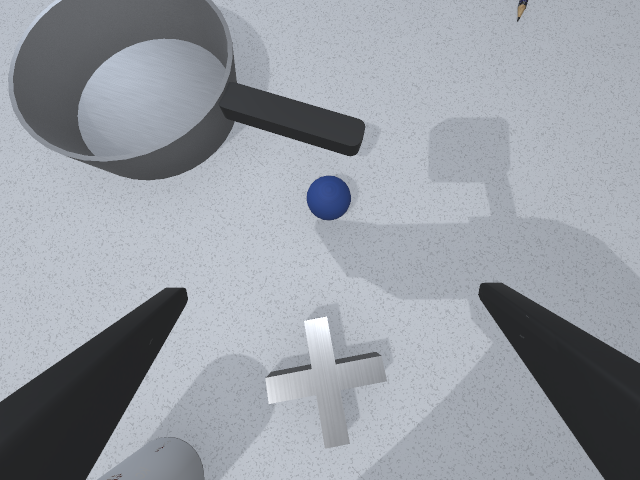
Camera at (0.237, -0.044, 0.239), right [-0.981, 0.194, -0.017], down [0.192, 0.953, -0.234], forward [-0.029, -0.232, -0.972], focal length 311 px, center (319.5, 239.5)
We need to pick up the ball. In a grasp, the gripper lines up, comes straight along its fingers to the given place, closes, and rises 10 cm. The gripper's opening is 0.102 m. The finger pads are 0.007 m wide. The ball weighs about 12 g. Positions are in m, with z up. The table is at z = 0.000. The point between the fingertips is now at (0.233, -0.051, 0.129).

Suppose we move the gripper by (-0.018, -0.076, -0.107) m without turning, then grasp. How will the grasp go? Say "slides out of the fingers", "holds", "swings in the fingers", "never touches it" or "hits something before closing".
holds

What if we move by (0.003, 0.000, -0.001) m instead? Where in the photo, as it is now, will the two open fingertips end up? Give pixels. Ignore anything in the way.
(179, 296) and (467, 291)

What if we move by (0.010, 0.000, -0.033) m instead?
(195, 302) and (421, 299)

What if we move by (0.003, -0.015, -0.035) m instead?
(209, 268) and (426, 265)

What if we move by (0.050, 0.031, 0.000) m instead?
(42, 421) and (358, 418)

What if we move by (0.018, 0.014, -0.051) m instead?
(198, 336) and (403, 333)

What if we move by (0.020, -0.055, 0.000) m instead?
(122, 165) and (384, 159)

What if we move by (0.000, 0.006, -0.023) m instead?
(212, 312) and (456, 308)
